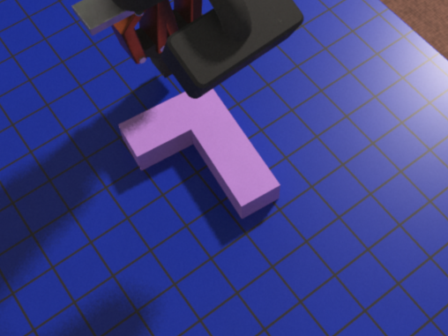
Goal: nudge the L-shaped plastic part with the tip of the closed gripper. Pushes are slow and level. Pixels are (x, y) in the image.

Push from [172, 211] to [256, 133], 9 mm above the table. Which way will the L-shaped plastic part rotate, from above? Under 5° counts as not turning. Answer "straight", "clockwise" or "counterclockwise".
counterclockwise
